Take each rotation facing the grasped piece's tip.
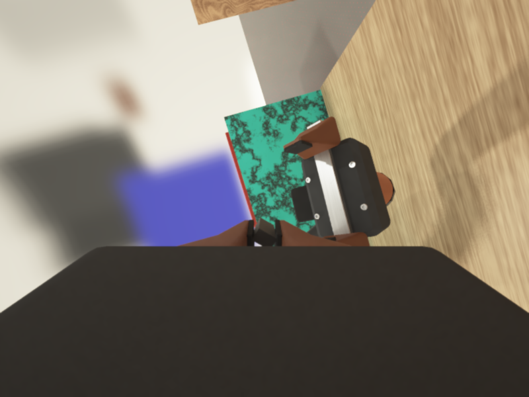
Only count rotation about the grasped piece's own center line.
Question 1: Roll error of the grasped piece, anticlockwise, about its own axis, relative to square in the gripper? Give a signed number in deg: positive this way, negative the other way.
30
